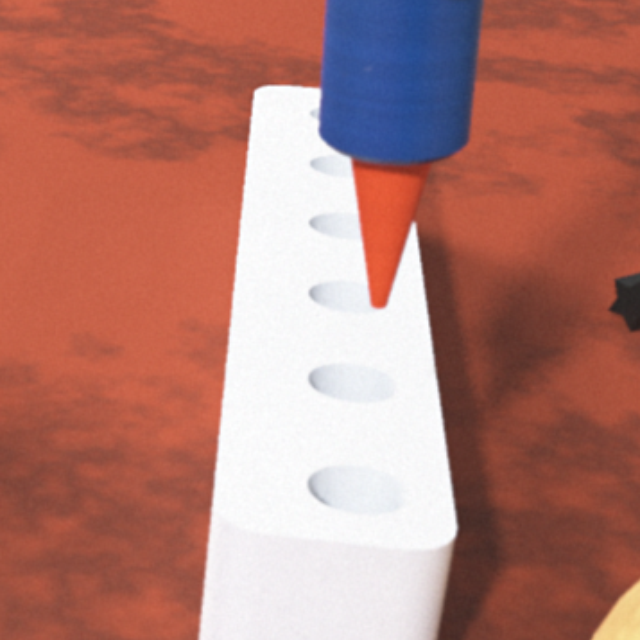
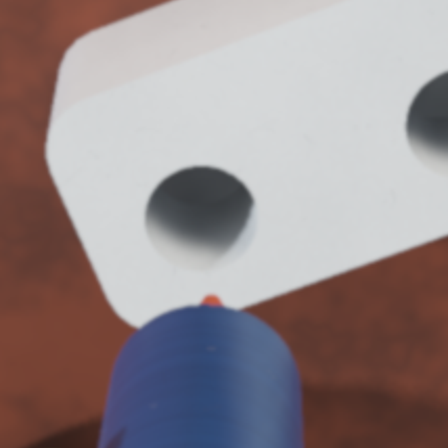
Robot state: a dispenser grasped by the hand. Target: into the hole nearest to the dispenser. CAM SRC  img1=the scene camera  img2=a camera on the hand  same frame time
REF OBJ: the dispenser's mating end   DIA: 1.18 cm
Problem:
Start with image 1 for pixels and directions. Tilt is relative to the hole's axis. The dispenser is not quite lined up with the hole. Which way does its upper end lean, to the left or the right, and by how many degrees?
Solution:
To the left, 3°
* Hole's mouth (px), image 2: (201, 219)
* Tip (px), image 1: (378, 305)
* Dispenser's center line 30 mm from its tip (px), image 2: (204, 412)
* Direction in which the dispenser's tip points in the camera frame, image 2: [0.01, -0.41, 0.91]
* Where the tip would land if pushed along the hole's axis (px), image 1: (352, 484)
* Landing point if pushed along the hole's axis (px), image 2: (208, 211)
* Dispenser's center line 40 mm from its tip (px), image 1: (402, 23)
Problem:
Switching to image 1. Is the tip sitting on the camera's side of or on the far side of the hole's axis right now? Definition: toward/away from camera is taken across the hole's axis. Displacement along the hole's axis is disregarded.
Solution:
Far side
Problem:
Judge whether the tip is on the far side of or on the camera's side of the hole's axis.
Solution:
Far side
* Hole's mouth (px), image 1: (357, 489)
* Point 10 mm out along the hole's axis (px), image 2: (202, 248)
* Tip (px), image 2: (211, 303)
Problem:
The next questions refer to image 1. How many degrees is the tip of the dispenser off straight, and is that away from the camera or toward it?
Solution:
2°, away from the camera
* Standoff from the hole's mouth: 28.7 mm
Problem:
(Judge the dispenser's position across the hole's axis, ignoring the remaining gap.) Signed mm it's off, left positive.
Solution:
0.7 mm
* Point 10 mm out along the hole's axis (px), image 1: (366, 428)
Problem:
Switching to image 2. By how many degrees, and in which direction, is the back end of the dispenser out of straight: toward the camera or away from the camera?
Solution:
3°, toward the camera
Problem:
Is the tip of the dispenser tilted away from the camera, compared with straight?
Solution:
Yes
